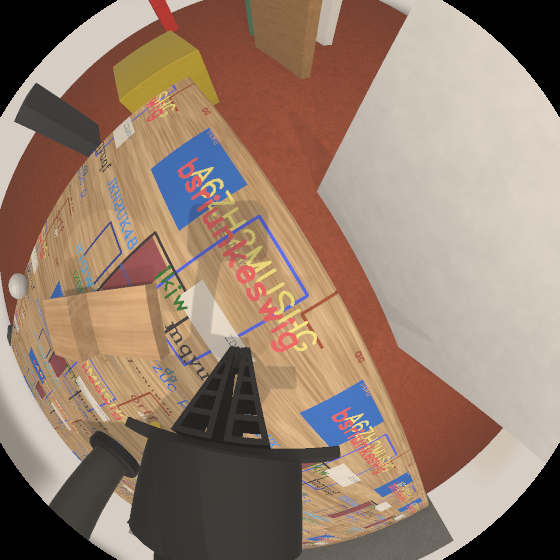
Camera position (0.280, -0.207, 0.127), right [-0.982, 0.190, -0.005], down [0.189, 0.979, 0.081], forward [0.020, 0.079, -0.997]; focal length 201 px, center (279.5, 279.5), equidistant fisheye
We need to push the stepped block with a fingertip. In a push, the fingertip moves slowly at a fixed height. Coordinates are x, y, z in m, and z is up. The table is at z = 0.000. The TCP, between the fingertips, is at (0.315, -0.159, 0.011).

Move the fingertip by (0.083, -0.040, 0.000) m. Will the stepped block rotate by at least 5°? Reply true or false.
true

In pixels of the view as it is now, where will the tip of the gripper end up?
(126, 307)

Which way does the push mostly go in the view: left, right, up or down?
left

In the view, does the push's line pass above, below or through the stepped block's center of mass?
Above it
